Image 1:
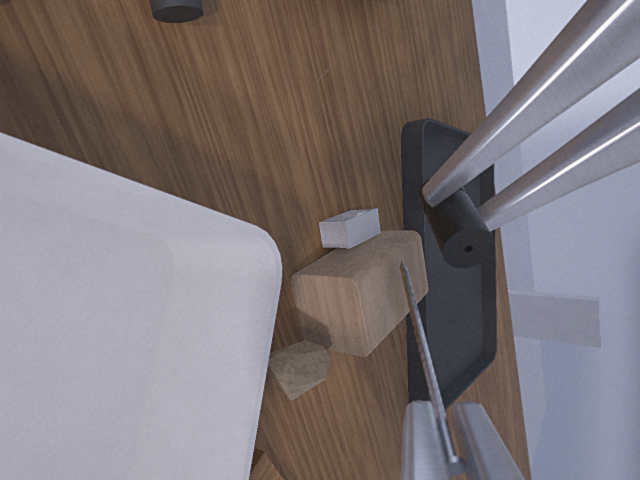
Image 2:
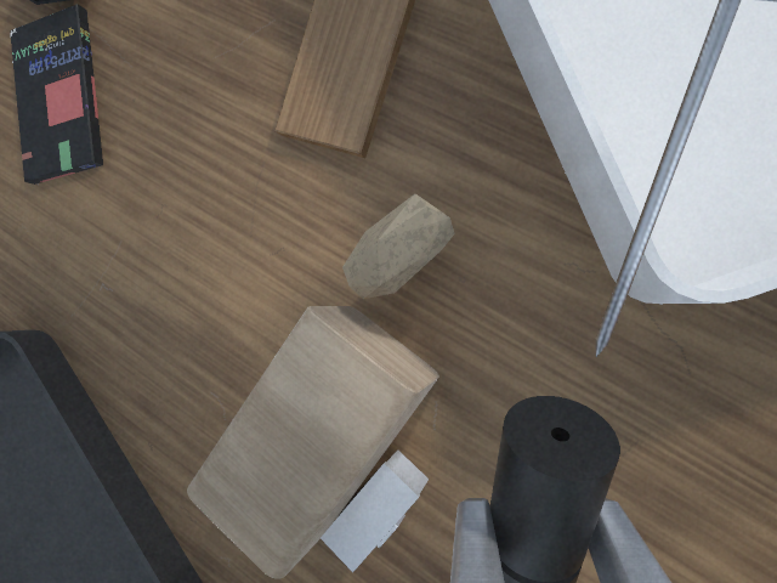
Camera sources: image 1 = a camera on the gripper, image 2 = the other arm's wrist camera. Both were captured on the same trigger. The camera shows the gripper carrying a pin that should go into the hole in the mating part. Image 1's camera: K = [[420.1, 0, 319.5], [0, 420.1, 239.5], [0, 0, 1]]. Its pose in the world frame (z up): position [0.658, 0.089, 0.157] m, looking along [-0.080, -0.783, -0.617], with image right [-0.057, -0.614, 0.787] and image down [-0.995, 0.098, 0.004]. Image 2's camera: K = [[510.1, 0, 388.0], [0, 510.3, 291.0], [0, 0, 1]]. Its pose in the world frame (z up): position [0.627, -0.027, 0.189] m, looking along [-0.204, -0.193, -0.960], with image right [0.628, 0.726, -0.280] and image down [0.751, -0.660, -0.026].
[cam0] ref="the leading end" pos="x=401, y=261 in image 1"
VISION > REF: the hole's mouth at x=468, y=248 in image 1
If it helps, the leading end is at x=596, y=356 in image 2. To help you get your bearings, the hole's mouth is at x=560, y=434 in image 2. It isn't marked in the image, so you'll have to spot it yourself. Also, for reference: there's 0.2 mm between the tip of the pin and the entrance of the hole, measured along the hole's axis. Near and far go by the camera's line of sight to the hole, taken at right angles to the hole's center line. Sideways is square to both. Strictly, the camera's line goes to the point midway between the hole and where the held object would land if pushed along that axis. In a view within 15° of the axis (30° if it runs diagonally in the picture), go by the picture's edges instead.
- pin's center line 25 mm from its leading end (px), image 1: x=416, y=319
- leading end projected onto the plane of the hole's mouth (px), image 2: x=596, y=357

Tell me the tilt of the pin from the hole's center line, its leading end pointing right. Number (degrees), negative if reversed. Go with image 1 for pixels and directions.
1
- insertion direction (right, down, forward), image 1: [-0.03, -0.60, 0.80]
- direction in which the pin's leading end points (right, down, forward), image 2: [-0.08, 0.85, 0.53]
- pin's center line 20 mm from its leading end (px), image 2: x=636, y=249

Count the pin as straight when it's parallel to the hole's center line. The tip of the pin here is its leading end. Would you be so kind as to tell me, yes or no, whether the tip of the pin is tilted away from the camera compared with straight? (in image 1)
Yes

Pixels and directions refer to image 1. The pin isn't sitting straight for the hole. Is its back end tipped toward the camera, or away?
Toward
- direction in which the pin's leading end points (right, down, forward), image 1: [0.01, -0.55, 0.84]
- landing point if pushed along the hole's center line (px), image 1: x=401, y=261

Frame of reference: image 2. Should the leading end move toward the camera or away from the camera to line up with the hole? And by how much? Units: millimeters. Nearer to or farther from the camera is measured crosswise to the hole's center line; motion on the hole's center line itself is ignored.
20.0 mm toward

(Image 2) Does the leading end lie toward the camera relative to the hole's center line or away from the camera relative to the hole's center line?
away
